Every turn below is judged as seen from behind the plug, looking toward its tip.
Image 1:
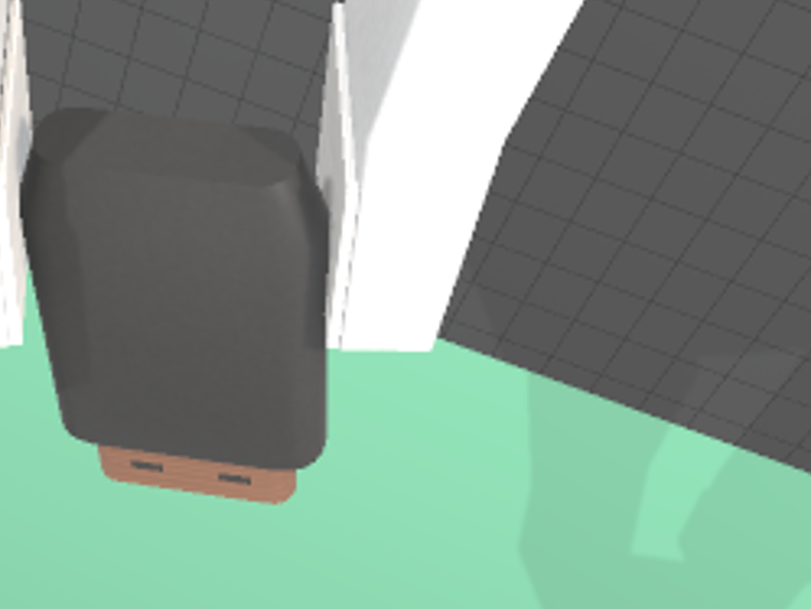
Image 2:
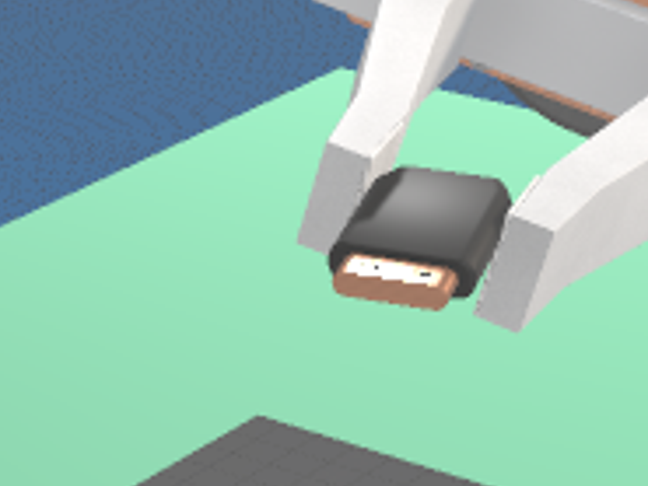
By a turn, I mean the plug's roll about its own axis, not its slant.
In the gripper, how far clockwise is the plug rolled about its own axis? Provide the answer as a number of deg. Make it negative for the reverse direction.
12.8
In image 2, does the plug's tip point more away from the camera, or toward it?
Toward
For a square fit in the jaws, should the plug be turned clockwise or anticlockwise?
Anticlockwise
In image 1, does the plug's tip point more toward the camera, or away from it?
Away
